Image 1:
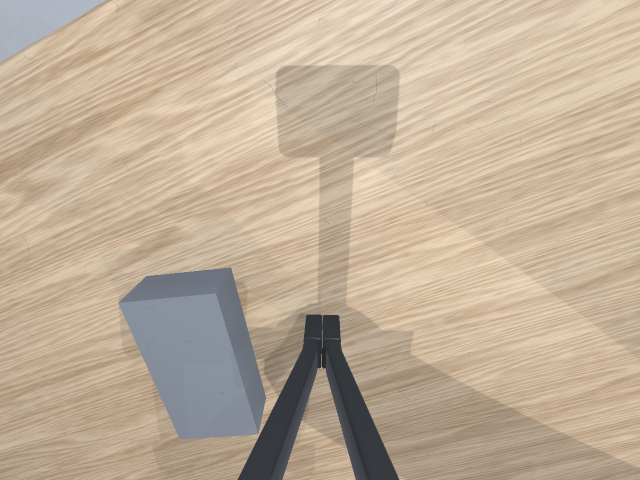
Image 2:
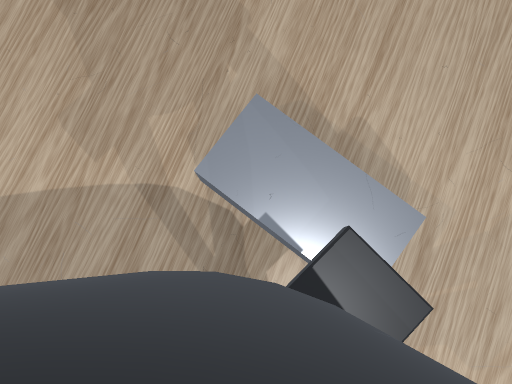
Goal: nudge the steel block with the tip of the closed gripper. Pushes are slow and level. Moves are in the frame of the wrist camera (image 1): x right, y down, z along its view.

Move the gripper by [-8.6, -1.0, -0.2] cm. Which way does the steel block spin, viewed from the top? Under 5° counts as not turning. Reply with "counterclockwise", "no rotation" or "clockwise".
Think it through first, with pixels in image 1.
The push goes from [322, 328] to [162, 312].
In image 1, it goes mostly left.
The center of mass is at [204, 358].
The push's line passes above the center of mass.
Pushing left, above the center of mass, turns it counterclockwise.
Answer: counterclockwise

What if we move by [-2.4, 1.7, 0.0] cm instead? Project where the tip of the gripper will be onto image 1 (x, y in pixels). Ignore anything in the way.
[277, 360]

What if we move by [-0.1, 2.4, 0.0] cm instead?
[321, 372]

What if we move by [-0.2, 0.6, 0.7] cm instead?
[318, 335]

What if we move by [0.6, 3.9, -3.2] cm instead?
[335, 437]
